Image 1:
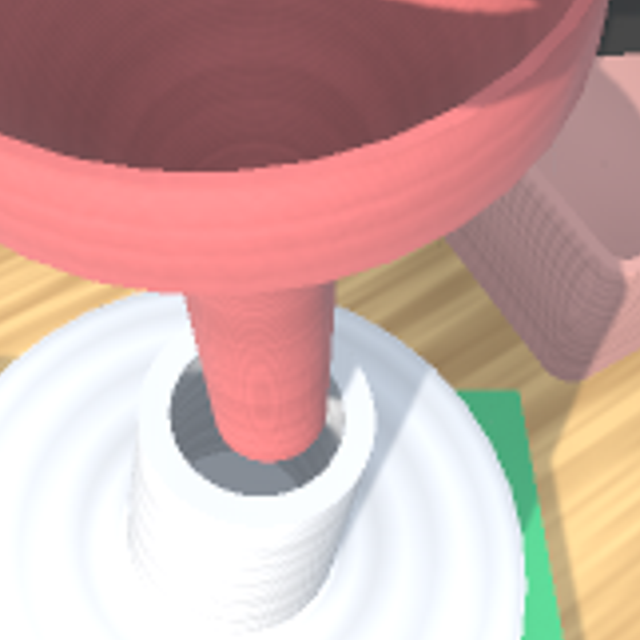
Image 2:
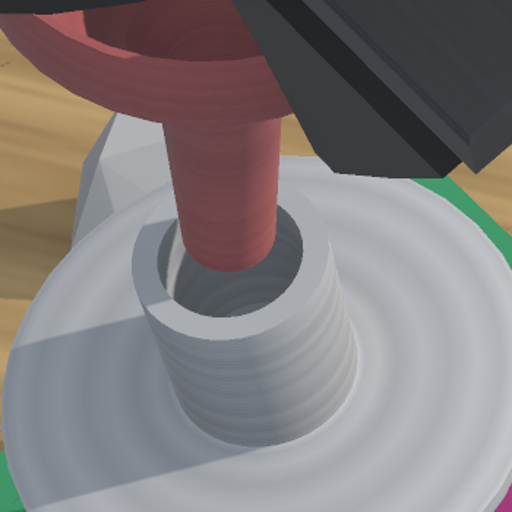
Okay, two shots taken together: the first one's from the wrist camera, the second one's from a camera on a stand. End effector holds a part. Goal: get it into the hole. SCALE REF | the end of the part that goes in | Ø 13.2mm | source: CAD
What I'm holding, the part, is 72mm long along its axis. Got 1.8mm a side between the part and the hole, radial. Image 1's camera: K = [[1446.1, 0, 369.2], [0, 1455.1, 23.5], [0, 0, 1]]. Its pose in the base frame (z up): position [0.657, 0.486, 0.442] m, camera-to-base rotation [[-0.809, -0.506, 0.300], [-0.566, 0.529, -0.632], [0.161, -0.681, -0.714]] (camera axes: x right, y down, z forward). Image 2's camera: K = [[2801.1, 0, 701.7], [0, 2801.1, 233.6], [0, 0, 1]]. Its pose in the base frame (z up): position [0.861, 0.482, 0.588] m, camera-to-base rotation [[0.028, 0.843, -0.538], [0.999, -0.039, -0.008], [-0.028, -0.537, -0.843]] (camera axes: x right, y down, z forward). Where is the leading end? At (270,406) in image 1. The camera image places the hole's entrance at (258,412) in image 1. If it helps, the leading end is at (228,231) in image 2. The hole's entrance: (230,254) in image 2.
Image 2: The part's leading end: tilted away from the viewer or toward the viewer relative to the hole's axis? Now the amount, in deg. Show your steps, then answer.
Leading end at (228,231)
30 mm back along its center line: (220,95)
If it were straight, that would be at (180,77)
The difference has a component of 26.7 px toward the viewer
At about 7.64 px/mm, that's 26.7 / 7.64 = 3.5 mm
Its top leans asin(3.5 / 30) = 7° that way, so its leading end points away from the viewer
Answer: away, 7°

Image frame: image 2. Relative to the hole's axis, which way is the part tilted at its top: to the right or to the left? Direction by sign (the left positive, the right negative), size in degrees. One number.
-7

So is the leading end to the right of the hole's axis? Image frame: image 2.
yes

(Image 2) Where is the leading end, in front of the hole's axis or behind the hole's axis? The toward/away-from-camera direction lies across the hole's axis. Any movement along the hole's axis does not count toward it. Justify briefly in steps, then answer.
Image 2: leading end at (228,231), hole at (230,254)
Image 1: leading end at (270,406), hole at (258,412)
Let g be the gap along the axis, d the offset away from image 2's camera, and s the offset to the right in image 2
s ≈ 0.6 mm
In image 2 it looks 2.6 mm out along the axis: 0.56 g + 0.83 d = 2.6
In image 1 it looks 1.0 mm across the axis (right is positive): 0.99 d - 0.15 s = 1.0
Solving: g = 3.0 mm, d = 1.1 mm
Answer: behind

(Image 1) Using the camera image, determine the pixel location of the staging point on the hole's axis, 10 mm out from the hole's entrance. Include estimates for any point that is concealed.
(269,357)

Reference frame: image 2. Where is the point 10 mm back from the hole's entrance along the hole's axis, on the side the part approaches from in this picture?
(215,207)

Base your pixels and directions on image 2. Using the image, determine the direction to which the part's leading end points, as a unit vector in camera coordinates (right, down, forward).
[-0.12, 0.47, 0.87]

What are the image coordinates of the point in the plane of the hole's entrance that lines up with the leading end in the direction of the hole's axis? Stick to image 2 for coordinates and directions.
(233,245)

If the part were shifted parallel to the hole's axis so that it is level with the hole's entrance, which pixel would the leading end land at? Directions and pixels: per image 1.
(267,422)
